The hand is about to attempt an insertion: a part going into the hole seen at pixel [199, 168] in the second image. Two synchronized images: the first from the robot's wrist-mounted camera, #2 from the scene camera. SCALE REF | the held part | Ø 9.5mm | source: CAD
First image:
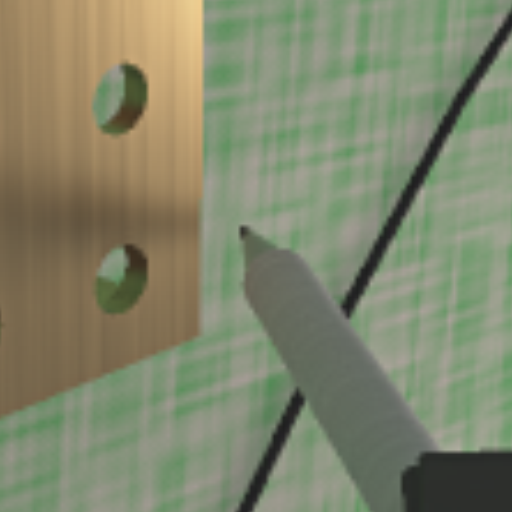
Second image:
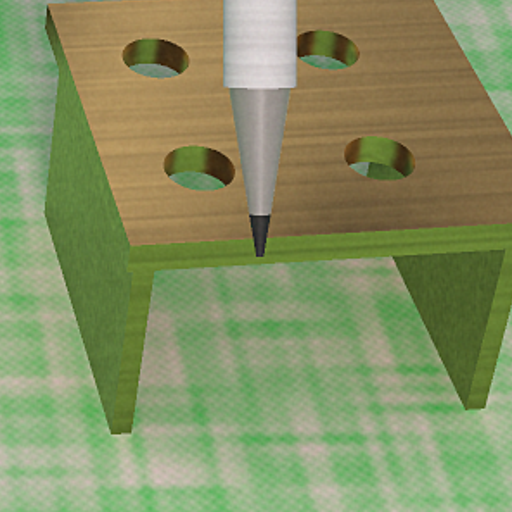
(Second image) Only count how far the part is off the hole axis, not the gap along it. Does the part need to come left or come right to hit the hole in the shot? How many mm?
Left, 9.9 mm

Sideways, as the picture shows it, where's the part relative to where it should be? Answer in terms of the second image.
Too far right

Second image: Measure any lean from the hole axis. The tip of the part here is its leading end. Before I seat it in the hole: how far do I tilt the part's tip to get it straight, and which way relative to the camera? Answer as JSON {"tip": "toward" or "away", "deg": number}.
{"tip": "away", "deg": 32.9}

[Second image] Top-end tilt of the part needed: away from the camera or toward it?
The top end needs tilting 32.9° toward the camera.

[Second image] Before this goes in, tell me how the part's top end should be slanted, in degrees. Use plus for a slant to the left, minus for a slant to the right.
-9.2°

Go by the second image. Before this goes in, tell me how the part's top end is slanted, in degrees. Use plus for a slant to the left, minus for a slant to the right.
+9.2°

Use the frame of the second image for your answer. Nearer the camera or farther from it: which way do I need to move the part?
Farther from it.

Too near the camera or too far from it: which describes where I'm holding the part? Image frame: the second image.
Too near the camera.
